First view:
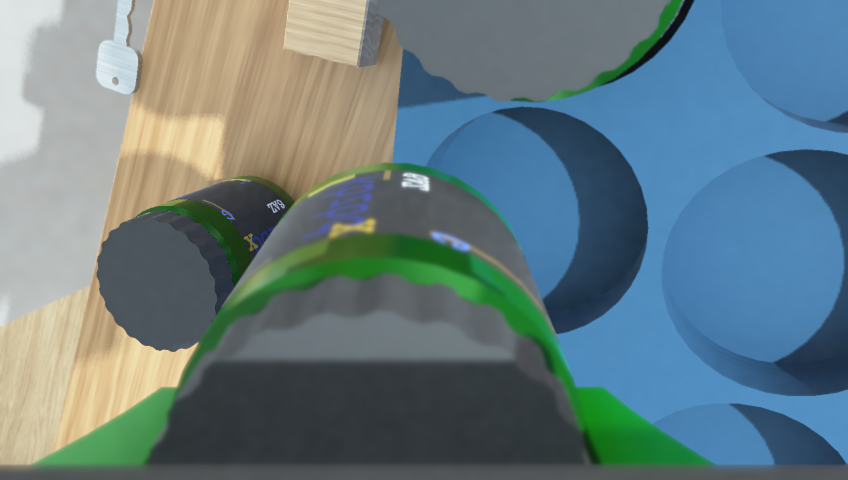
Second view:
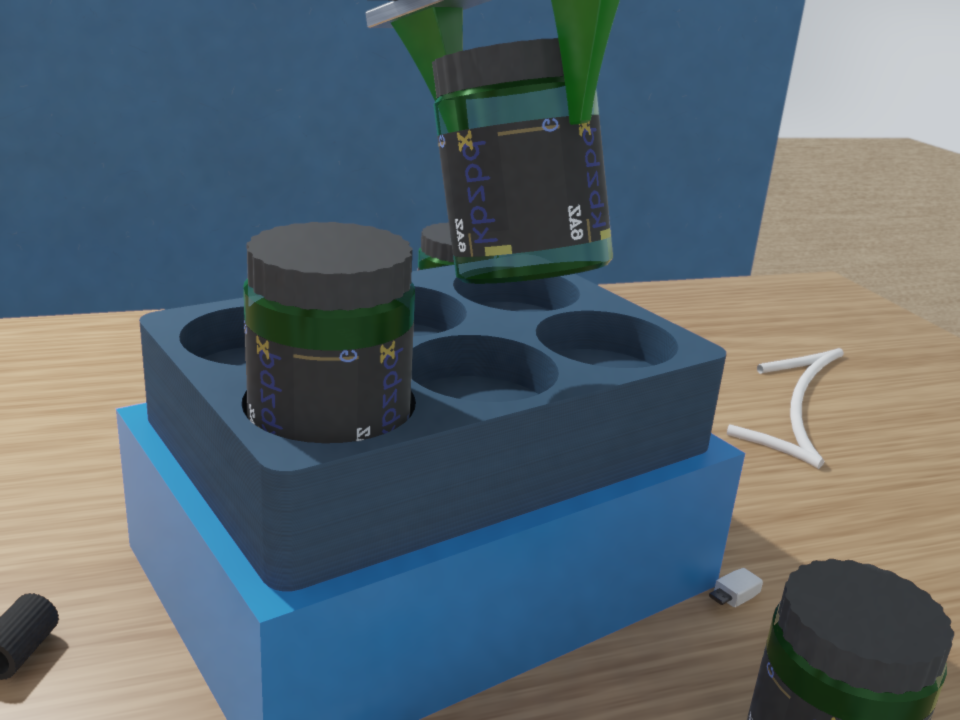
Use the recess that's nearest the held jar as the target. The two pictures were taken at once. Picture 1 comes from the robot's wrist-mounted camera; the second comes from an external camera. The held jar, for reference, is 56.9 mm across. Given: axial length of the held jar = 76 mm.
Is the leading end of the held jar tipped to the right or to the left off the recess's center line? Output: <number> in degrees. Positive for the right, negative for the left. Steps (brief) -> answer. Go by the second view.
Leading end at (534, 271)
50 mm back along its center line: (518, 130)
If it were straight, that would be at (548, 132)
The difference has a component of 29.9 px to the left
At about 2.9 px/mm, that's 29.9 / 2.9 = 10.3 mm
Its back end leans asin(10.3 / 50) = 12° that way, so its leading end points to the right
Answer: 12

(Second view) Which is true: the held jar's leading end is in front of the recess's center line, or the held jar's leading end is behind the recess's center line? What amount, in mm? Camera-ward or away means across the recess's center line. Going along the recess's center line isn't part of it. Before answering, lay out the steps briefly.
The second view: leading end at (534, 271), recess at (481, 365)
The first view: leading end at (394, 291), recess at (525, 226)
Let g be the gap along the axis, d the offset away from the second view's camera, and s the offset to the right in the second view
s ≈ 16.9 mm
In the second view it looks 35.4 mm out along the axis: 0.91 g + 0.42 d - 0.01 s = 35.4
In the first view it looks -14.0 mm across the axis (right is positive): 0.98 d - 0.19 s = -14.0
Solving: g = 44.2 mm, d = -11.0 mm
Answer: 11.0 mm in front

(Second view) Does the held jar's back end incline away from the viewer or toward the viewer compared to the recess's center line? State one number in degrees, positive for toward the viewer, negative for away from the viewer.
-14

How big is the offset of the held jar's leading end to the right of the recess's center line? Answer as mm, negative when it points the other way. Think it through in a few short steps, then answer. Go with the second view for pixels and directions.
Leading end at (534, 271), recess at (481, 365)
Gap along the axis ≈ 44.4 mm
Pushed straight in, it lands at (523, 381)
Its miss has a component of 43.8 px to the right
Scale that way ≈ 2.59 px/mm
Offset = 43.8 / 2.59 = 16.9 mm
Answer: 16.9

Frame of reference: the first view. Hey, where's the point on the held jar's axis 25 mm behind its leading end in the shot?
(389, 340)

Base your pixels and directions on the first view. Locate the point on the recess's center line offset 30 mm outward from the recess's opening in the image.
(499, 260)

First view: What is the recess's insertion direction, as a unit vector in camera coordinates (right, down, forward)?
[0.31, -0.27, 0.91]

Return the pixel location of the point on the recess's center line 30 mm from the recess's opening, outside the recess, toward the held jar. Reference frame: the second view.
(486, 294)

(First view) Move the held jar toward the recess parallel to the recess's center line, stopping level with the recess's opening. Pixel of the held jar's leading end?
(451, 236)
